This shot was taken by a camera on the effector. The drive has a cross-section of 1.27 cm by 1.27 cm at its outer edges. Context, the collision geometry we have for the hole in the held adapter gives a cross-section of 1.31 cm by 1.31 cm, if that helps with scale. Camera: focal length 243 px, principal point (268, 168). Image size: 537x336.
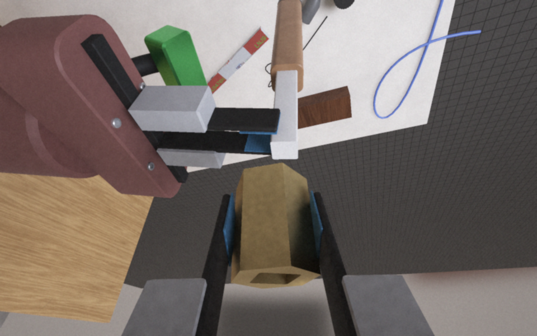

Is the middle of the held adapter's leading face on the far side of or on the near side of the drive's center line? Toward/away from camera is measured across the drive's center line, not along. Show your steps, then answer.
Leading end at (270, 183), drive at (284, 150)
Gap along the axis ≈ 24.4 mm
Pushed straight on, it lands at (273, 139)
Its miss has a component of 11.1 px to the near side
Scale that way ≈ 1.44 px/mm
Offset = 11.1 / 1.44 = 7.7 mm
=> near side
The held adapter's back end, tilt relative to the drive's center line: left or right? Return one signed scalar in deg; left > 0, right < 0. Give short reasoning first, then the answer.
Leading end at (270, 183)
30 mm back along its center line: (273, 261)
If it were straight, that would be at (264, 261)
The difference has a component of 9.0 px right
At about 3.09 px/mm, that's 9.0 / 3.09 = 2.9 mm
Its back end leans asin(2.9 / 30) = 6° that way, so its leading end points left
=> -6
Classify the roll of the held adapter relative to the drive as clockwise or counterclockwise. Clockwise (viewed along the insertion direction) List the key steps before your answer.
Across its leading end, its midline runs from (239, 179) to (299, 187)
Matched to the drive, that would run from (239, 186) to (301, 181)
So it's rolled about 23° clockwise
=> clockwise
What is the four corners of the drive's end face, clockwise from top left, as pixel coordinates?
(270, 141), (297, 141), (297, 158), (272, 159)
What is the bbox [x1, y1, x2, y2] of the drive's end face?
[270, 141, 297, 159]
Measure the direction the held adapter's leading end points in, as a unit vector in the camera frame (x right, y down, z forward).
[-0.03, -0.80, 0.61]
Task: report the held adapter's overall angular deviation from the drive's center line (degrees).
6°
